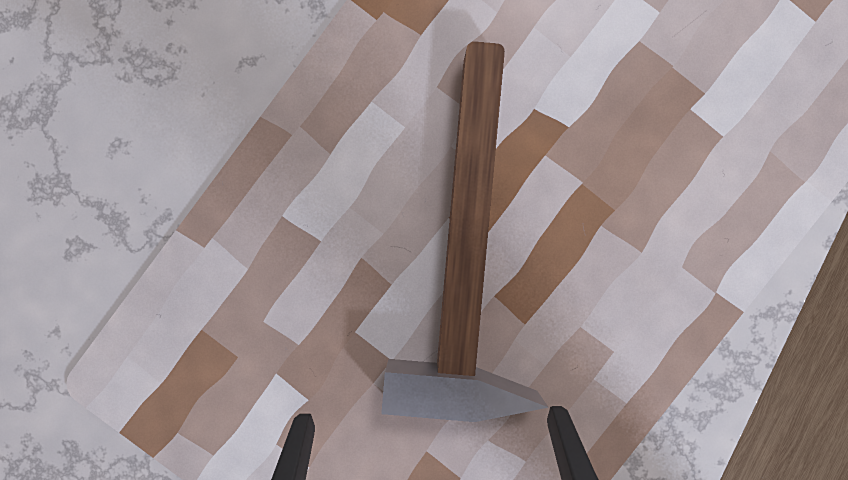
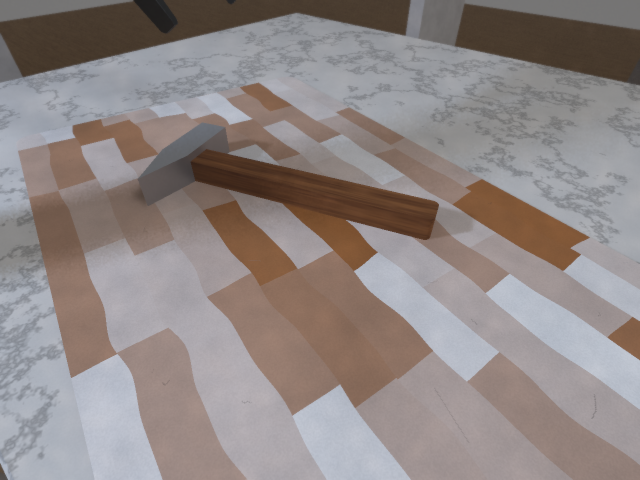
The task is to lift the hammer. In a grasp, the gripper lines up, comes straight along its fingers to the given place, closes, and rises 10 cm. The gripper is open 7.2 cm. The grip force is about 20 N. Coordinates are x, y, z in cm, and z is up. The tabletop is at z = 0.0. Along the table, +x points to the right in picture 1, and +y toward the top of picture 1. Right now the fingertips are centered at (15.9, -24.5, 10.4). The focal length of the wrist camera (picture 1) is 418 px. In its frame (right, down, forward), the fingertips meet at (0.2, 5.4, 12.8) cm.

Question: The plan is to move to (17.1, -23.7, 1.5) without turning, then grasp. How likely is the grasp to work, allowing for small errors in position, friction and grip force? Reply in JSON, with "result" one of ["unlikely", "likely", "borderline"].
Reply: {"result": "likely"}

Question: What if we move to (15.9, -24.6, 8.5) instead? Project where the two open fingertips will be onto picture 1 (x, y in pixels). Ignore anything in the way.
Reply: (327, 395) and (532, 390)

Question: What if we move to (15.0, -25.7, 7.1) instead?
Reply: (312, 410) and (499, 405)
